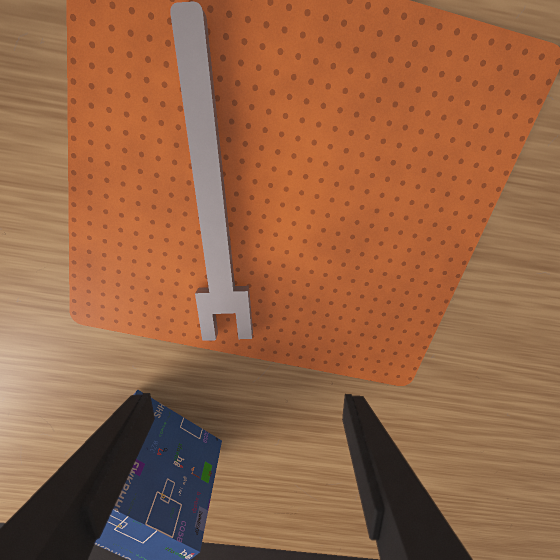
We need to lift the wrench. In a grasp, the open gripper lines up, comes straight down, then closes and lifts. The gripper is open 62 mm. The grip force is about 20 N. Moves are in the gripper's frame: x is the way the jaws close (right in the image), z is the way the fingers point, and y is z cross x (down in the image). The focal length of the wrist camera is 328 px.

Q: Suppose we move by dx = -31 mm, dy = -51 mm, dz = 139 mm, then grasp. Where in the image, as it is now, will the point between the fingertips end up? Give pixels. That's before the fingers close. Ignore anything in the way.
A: (217, 192)

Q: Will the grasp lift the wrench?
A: Yes

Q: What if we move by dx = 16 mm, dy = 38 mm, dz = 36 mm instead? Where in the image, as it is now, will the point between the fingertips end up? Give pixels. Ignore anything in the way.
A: (292, 412)

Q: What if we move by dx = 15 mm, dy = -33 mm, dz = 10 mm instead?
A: (294, 302)
